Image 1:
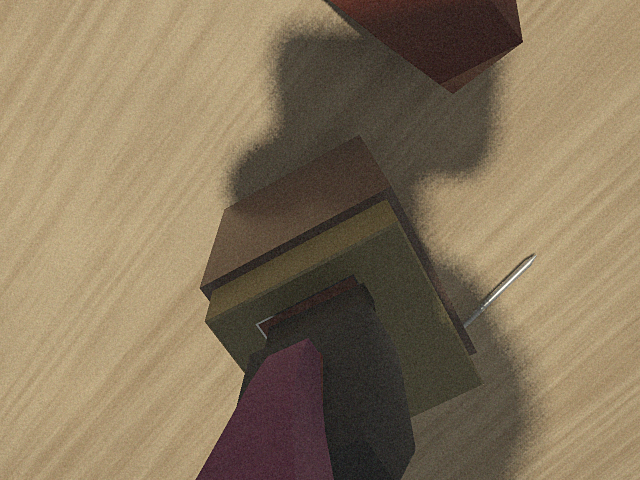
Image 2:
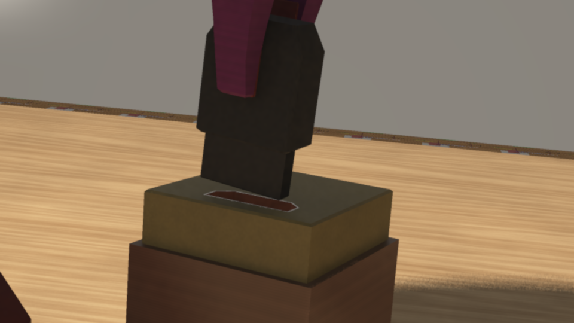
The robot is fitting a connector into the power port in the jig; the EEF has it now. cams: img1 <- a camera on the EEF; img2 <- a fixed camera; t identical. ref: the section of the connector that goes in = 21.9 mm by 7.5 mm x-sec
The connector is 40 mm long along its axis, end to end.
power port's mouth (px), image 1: [313, 314]
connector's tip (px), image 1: [324, 318]
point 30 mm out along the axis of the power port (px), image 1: [323, 417]
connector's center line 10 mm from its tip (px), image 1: [323, 348]
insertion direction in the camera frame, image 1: [-0.07, -0.39, 0.92]
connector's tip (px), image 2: [247, 185]
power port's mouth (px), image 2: [254, 200]
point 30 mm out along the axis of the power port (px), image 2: [262, 74]
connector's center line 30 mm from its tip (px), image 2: [263, 62]
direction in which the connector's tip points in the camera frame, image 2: [-0.13, 0.96, 0.26]
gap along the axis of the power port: 3 mm
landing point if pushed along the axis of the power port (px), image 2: [246, 198]
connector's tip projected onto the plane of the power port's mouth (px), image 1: [323, 310]

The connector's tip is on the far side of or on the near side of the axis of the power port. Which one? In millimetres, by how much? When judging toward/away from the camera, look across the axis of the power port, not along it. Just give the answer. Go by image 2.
far side, 1 mm

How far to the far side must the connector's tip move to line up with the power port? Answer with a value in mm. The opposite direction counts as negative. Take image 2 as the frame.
-1

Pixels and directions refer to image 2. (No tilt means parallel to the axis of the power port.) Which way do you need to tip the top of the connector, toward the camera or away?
away

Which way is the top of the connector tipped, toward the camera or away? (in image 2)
toward

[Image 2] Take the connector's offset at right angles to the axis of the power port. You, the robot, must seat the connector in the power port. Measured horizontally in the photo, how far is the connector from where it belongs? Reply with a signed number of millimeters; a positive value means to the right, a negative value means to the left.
-2 mm

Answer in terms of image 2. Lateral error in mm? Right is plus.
-2 mm

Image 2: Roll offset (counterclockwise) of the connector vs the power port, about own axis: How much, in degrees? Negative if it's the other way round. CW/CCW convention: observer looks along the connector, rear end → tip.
1

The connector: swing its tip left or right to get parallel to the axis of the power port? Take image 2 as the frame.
right

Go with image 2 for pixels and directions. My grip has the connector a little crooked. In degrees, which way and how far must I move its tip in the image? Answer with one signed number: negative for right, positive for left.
-3°

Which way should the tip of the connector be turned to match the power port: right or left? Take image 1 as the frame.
Left

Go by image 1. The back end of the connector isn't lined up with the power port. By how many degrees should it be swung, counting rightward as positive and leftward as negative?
+5°

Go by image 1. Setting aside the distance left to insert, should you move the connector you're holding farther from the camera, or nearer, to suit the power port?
Farther

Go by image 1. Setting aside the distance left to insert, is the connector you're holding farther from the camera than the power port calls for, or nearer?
Nearer
